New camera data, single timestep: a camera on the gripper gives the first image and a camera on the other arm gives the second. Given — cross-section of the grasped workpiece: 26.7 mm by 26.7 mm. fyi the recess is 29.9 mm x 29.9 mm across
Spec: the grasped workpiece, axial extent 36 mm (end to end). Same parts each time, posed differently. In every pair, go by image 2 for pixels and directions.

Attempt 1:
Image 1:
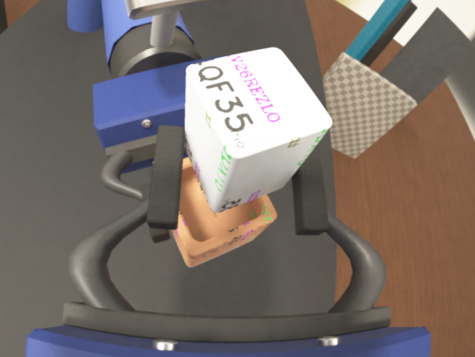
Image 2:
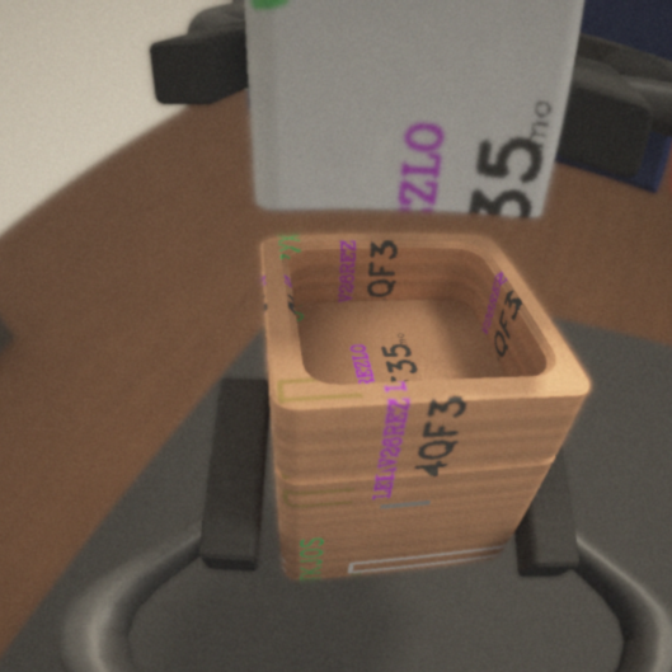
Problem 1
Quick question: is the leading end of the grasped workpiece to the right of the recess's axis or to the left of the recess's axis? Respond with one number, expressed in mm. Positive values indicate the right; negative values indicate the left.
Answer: -4.8

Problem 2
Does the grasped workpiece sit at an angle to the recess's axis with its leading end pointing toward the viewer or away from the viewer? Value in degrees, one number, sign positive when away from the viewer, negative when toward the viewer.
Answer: 0

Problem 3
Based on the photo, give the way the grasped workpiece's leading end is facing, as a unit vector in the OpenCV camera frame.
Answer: [0.01, 0.64, 0.77]

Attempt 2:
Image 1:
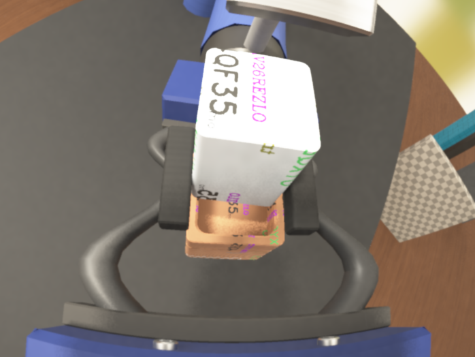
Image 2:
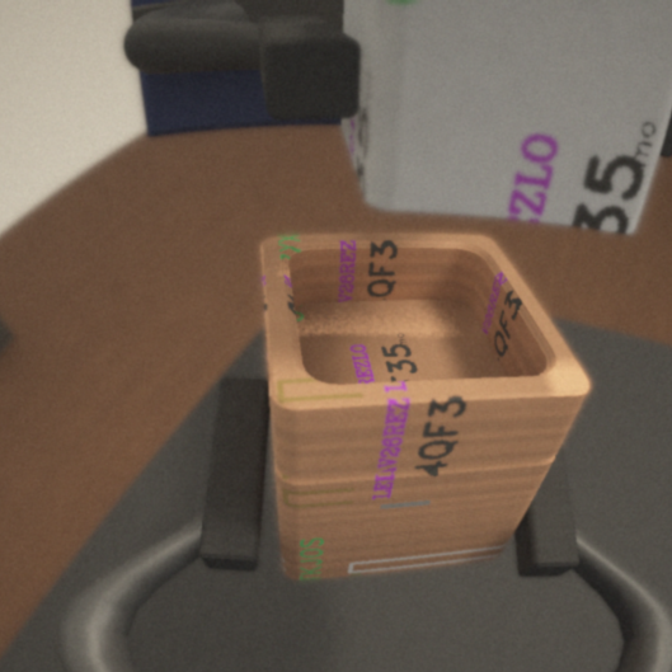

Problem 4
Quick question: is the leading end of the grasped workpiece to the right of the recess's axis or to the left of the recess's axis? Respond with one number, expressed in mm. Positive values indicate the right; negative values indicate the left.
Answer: 5.2

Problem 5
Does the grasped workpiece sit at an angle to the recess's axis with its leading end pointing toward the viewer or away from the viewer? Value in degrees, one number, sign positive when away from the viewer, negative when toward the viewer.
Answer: 0

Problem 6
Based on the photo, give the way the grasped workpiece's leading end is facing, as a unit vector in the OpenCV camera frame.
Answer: [0.01, 0.64, 0.77]

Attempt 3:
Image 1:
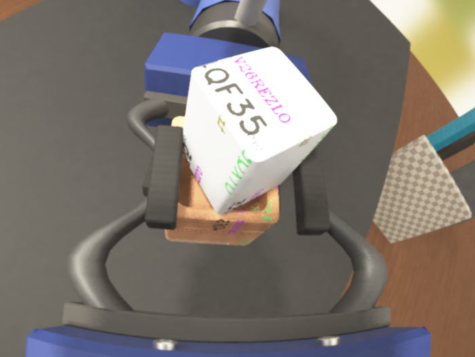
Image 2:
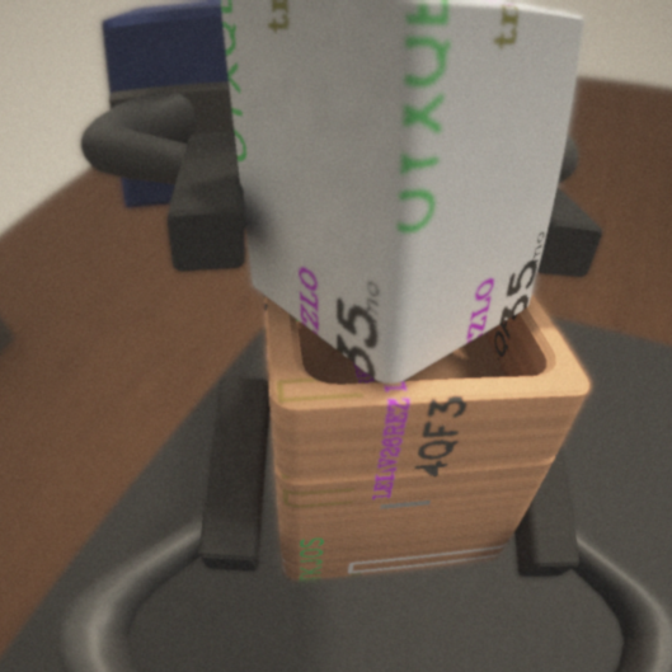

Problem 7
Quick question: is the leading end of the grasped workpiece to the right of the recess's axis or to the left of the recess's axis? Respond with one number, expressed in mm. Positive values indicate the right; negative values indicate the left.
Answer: -2.5

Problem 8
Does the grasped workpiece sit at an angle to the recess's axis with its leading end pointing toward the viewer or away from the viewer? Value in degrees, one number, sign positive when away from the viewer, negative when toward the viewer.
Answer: 1

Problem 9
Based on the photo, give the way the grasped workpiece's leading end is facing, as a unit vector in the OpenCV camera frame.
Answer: [0.05, 0.64, 0.77]

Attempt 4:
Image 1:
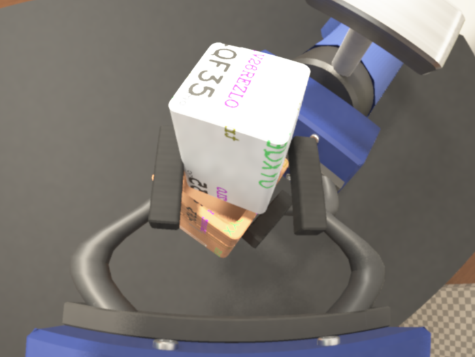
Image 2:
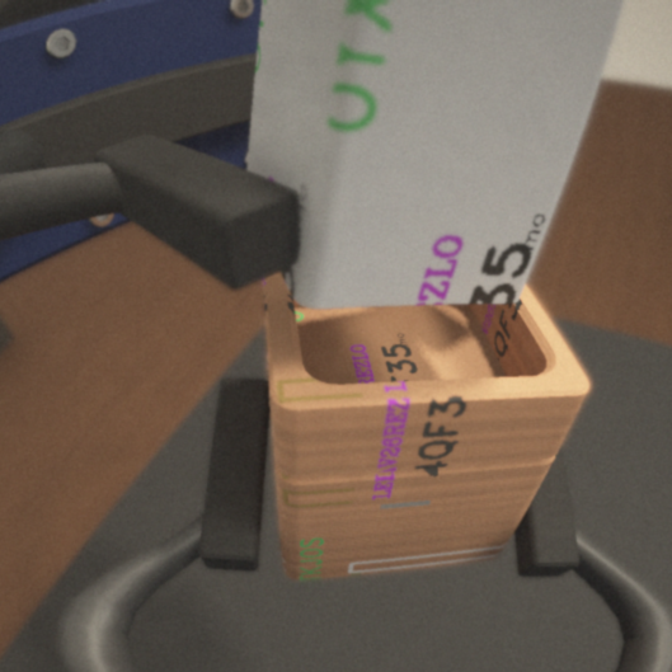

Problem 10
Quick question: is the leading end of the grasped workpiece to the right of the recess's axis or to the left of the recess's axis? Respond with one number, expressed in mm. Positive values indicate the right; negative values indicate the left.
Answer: -5.0

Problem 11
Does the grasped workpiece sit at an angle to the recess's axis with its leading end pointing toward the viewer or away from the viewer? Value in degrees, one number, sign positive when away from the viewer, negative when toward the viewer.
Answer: -2

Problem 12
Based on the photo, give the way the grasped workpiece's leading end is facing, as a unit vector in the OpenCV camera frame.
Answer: [-0.11, 0.65, 0.75]

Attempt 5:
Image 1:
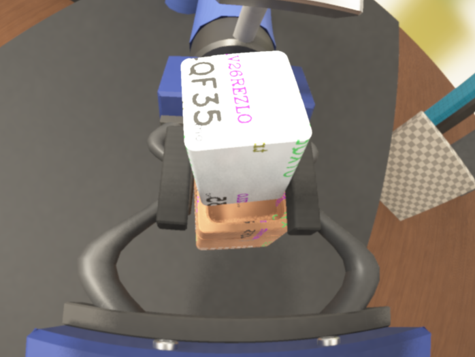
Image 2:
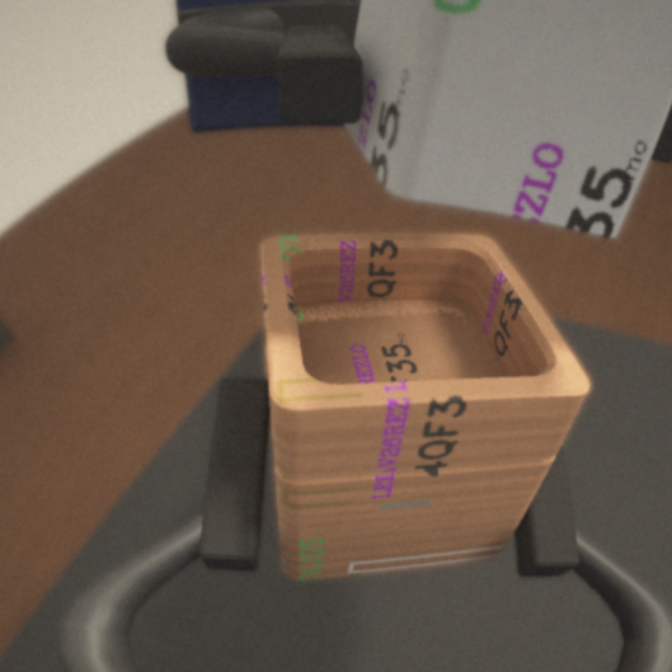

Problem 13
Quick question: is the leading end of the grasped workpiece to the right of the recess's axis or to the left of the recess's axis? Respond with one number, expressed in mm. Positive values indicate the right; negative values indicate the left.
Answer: 5.0

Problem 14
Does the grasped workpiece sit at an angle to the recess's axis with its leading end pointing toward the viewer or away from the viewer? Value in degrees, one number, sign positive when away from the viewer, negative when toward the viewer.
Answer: -2

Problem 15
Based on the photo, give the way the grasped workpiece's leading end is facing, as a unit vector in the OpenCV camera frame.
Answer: [-0.11, 0.64, 0.76]
